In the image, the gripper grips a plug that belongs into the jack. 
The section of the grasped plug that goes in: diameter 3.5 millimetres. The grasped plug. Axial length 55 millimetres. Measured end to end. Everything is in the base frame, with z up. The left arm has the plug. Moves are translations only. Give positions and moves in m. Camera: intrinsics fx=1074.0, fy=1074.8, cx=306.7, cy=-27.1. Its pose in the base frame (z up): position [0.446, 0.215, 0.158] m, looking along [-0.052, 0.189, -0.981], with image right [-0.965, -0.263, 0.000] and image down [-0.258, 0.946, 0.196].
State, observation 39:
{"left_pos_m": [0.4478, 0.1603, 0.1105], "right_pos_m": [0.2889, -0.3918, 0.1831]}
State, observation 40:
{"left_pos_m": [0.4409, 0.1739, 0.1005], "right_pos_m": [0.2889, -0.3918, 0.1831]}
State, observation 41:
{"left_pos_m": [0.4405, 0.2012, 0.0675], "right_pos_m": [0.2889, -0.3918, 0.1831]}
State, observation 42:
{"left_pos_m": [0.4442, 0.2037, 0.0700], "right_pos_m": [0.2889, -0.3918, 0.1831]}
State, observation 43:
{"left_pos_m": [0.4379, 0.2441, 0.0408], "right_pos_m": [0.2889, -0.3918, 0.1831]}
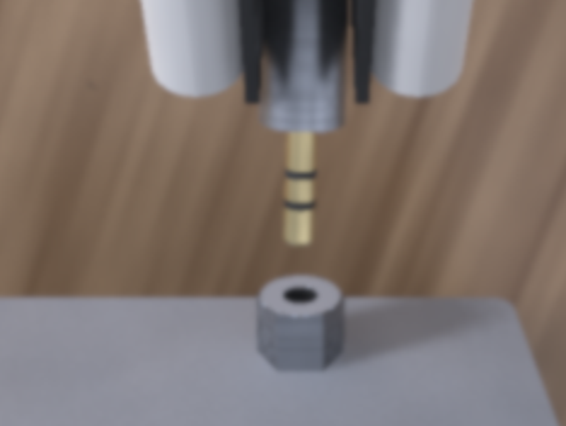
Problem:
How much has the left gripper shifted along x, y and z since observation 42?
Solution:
[-0.0063, 0.0404, -0.0292]
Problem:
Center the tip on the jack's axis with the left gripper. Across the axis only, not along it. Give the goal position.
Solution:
[0.4377, 0.2441, 0.0376]
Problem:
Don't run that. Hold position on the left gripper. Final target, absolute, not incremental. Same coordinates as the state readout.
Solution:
[0.4379, 0.2441, 0.0408]
